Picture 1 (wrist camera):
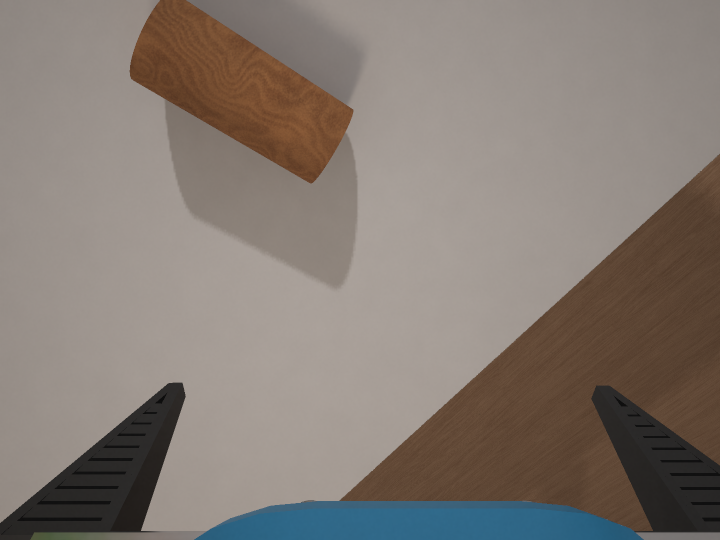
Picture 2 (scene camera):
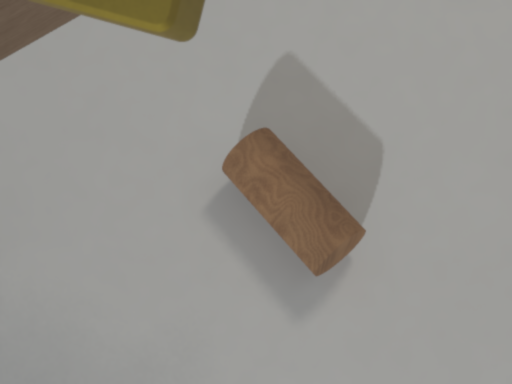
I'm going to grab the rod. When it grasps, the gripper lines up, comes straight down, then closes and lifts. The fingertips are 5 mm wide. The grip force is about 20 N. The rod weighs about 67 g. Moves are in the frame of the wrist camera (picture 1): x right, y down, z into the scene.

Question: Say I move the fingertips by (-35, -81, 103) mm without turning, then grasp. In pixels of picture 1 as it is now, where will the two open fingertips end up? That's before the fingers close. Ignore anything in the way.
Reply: (189, 166) and (417, 169)

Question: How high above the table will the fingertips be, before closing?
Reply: 26 mm

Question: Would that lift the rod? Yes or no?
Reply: No

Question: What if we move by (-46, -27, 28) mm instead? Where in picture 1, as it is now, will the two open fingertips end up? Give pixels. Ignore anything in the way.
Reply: (73, 282) and (411, 286)

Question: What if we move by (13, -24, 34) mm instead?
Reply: (259, 292) and (583, 295)

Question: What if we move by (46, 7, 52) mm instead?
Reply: (358, 374) and (647, 376)

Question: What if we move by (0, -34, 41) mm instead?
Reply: (226, 261) and (537, 265)

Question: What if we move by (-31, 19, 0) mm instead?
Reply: (67, 460) and (478, 461)

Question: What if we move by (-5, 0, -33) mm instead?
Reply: (96, 430) and (645, 432)

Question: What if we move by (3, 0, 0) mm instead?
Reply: (197, 389) and (606, 392)
